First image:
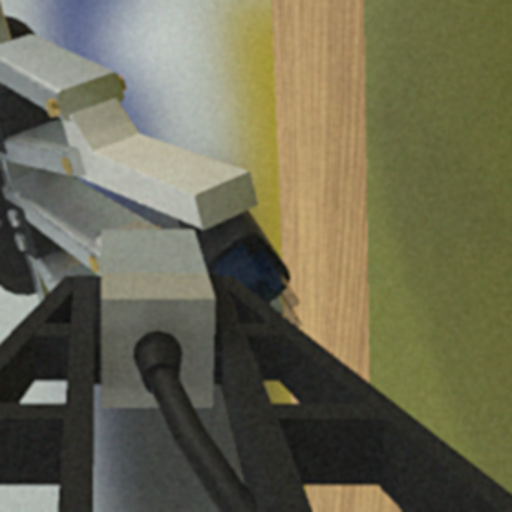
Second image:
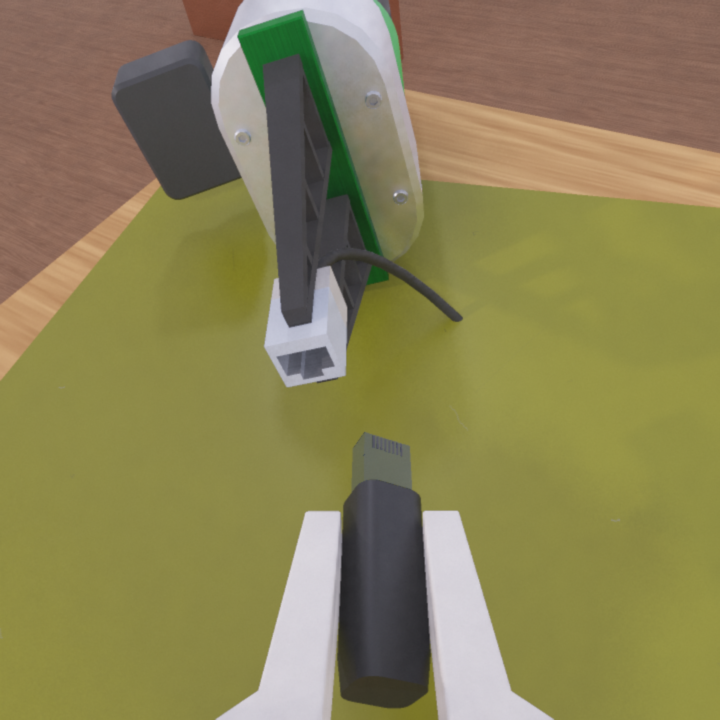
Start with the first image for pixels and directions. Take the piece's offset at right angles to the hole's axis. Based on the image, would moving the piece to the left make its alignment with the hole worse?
No
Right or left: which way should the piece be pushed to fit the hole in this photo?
It should be pushed to the left.
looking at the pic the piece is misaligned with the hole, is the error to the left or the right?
to the right
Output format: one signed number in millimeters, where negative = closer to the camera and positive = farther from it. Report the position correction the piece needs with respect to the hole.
-17.4
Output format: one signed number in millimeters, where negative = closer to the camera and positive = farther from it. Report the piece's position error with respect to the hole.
17.4
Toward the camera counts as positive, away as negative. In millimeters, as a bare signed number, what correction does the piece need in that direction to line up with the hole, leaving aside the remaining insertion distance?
17.4
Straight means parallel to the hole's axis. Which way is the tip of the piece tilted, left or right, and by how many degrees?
Right, 2.9 degrees
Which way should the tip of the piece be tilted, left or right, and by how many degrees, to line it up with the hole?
Left, 2.9 degrees
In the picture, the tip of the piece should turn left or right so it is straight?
left
